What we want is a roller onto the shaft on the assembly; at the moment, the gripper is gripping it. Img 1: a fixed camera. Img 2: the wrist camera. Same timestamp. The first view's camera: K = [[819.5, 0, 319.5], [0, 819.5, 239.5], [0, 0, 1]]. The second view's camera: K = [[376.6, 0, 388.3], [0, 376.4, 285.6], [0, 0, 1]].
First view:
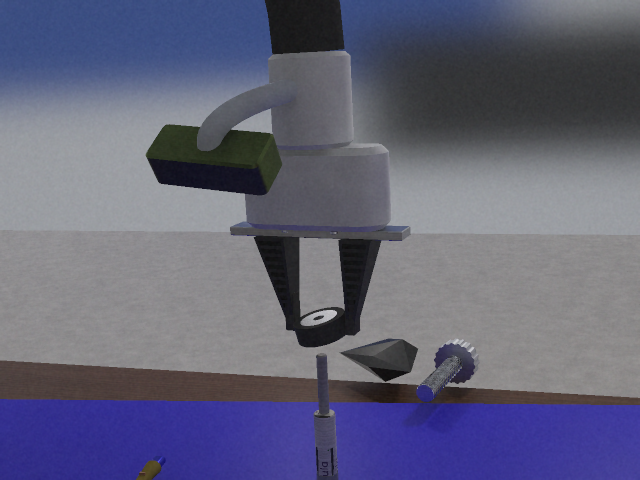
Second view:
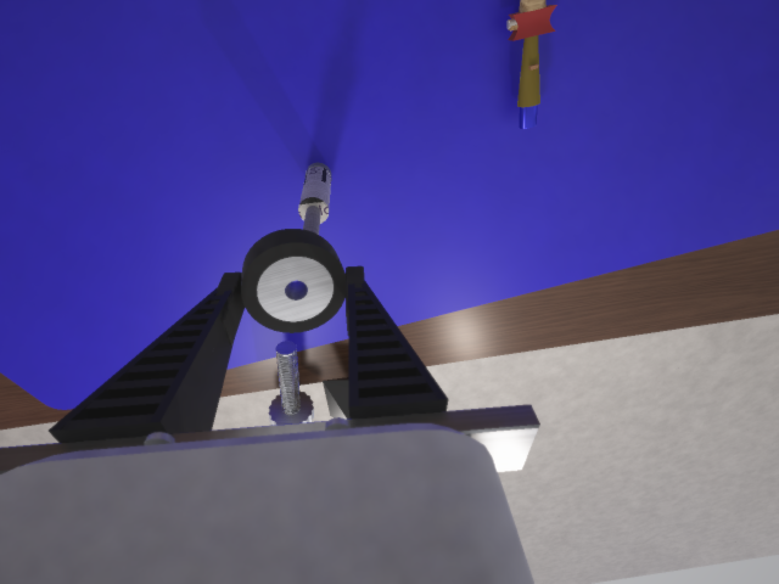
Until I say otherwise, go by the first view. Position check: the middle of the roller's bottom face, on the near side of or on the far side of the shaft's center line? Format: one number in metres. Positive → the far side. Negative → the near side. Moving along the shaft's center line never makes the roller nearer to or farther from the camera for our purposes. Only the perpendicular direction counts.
-0.0038
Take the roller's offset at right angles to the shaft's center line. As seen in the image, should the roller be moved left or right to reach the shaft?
Left
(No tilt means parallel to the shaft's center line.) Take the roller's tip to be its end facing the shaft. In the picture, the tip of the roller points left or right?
right
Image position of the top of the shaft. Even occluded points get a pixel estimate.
(321, 354)
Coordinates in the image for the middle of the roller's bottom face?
(324, 336)
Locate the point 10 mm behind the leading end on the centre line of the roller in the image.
(320, 322)
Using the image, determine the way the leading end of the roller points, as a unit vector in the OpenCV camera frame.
[0.28, 0.94, 0.22]
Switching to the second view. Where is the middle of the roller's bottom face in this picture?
(293, 272)
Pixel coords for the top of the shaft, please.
(307, 257)
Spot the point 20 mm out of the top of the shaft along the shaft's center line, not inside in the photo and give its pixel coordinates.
(302, 287)
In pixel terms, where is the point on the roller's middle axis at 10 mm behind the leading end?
(295, 285)
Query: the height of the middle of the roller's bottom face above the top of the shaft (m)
0.0139
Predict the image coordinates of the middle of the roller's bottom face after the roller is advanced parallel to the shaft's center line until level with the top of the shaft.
(296, 252)
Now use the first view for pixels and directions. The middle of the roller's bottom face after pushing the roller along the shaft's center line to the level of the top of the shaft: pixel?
(325, 356)
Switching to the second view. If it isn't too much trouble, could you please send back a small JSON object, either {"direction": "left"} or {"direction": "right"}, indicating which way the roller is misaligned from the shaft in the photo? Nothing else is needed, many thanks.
{"direction": "left"}
